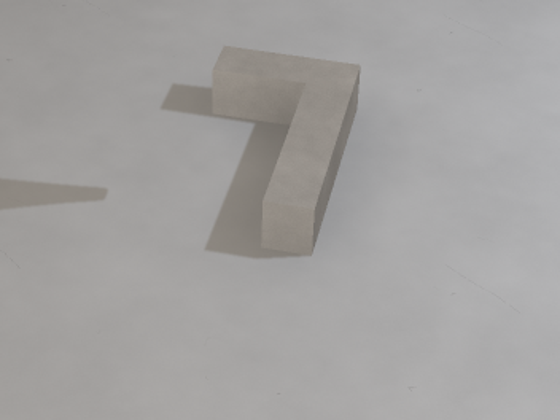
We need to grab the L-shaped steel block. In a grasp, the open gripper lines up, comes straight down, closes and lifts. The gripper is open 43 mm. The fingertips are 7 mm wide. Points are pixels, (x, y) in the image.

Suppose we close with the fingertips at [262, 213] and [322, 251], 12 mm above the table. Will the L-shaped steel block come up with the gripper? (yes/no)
no
